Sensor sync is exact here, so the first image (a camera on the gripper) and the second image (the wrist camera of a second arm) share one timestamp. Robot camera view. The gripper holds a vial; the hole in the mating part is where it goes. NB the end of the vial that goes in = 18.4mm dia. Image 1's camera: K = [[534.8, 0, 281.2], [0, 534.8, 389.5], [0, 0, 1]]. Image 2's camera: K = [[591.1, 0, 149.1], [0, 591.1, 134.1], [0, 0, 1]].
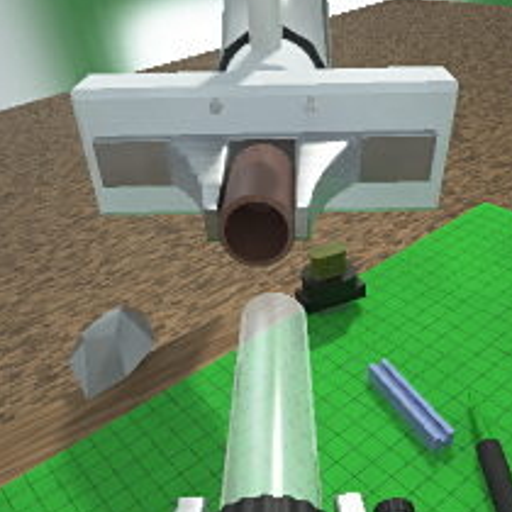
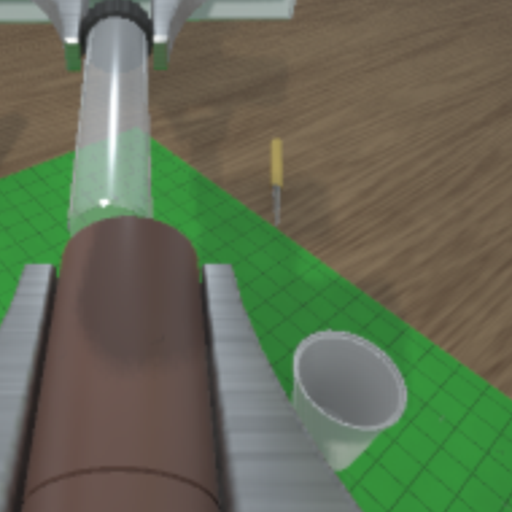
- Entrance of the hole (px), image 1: (256, 233)
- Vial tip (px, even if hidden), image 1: (273, 319)
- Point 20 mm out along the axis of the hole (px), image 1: (252, 266)
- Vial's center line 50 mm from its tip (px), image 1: (272, 439)
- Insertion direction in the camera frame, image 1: [0.02, -0.67, 0.74]
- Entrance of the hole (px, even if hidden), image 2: (130, 263)
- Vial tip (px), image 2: (110, 231)
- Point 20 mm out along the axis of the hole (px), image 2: (132, 186)
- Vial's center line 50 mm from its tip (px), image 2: (115, 92)
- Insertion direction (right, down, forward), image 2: [0.00, 0.59, -0.81]
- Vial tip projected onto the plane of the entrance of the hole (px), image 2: (103, 320)
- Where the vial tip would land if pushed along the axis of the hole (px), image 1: (275, 278)
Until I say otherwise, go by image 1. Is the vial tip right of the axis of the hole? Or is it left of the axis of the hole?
Right
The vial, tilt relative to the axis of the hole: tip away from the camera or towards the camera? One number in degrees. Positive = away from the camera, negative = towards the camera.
5
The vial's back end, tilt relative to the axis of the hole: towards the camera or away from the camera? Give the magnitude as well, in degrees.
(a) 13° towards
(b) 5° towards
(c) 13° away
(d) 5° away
b
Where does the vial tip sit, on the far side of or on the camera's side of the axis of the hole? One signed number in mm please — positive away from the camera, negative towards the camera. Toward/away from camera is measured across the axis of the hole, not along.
14.6
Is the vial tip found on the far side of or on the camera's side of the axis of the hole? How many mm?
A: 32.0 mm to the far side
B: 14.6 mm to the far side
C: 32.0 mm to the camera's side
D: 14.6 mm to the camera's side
B
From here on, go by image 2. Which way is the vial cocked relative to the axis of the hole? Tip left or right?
Right
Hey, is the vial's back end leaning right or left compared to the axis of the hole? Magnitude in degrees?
Left, 2°
